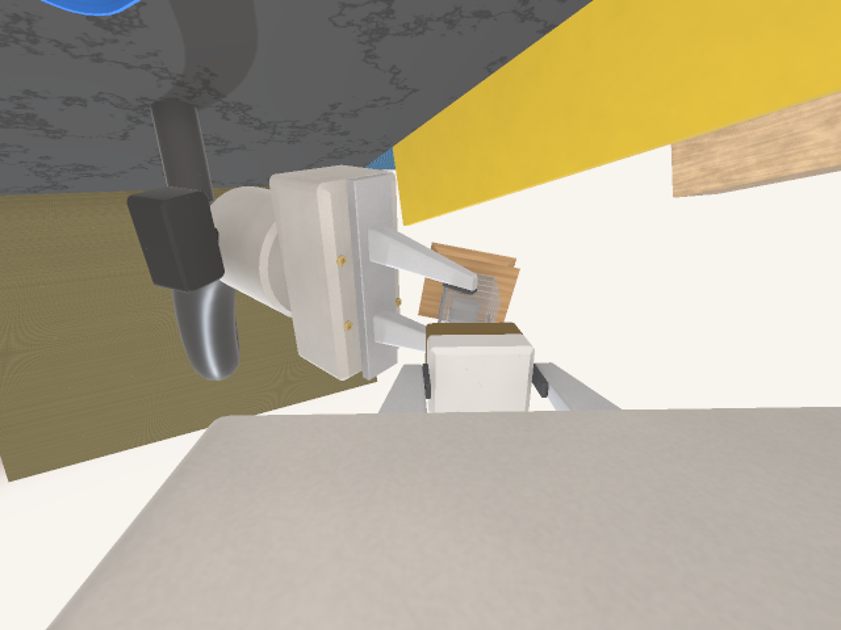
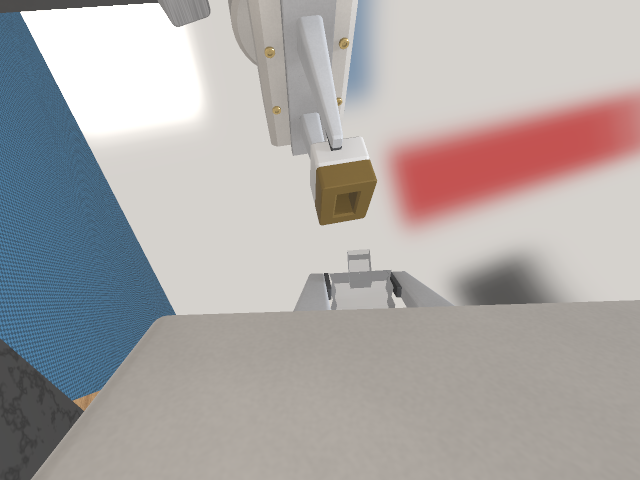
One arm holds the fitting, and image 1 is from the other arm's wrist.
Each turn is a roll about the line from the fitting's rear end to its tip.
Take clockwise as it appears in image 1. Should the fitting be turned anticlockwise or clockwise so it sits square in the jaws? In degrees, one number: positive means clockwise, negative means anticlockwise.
-10

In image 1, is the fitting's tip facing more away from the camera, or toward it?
Toward
